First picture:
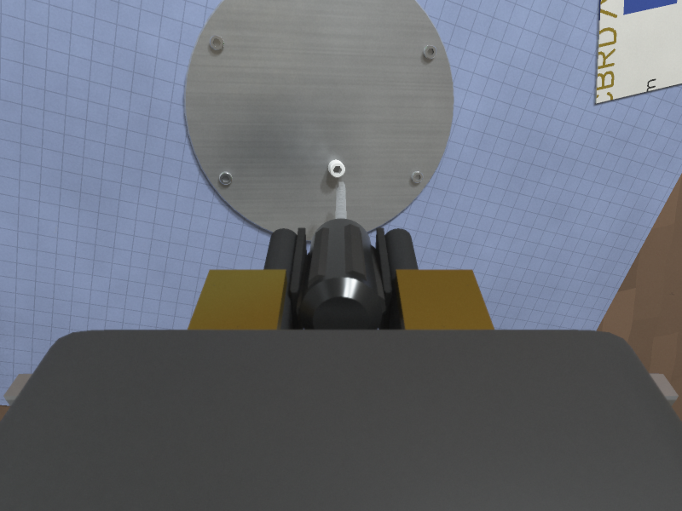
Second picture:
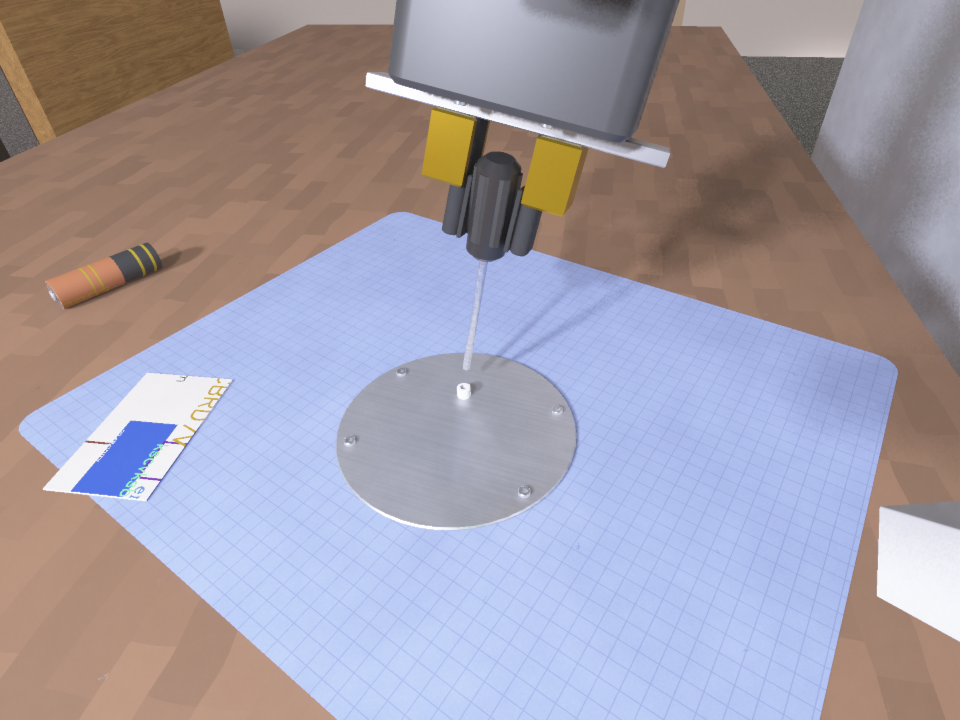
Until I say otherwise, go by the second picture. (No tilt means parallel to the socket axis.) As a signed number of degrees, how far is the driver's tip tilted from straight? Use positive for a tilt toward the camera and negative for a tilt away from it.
-4°

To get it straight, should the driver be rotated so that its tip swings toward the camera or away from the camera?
Toward the camera

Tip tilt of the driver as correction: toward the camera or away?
As correction, the tip should be tilted 4° toward the camera.

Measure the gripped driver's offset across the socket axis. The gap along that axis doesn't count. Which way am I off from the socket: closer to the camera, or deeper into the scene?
Deeper into the scene.

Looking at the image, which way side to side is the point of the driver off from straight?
Left

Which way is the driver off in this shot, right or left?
It's off to the right.

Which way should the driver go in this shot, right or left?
It should go left.
